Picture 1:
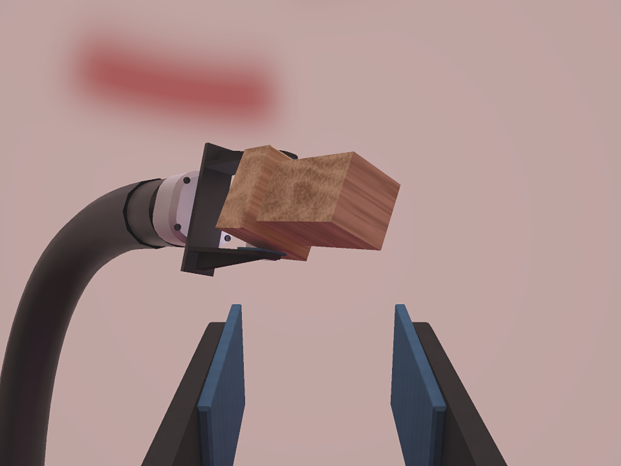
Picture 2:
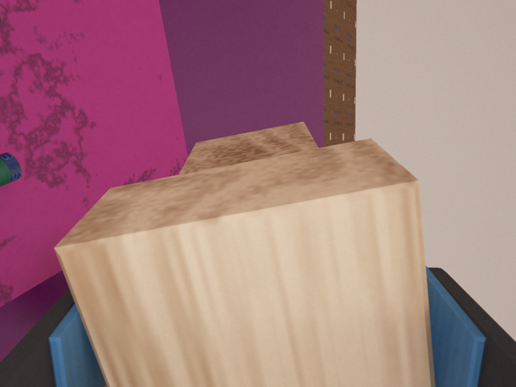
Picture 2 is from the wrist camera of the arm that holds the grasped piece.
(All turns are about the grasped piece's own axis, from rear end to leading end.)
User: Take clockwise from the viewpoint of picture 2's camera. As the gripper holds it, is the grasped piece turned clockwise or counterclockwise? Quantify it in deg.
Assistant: 11 deg counterclockwise

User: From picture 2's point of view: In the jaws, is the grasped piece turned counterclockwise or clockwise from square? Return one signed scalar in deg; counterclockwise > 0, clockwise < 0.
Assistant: 11

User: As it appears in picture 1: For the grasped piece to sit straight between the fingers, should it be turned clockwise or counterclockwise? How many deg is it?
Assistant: 11 deg counterclockwise

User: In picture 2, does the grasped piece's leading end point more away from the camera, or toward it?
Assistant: away
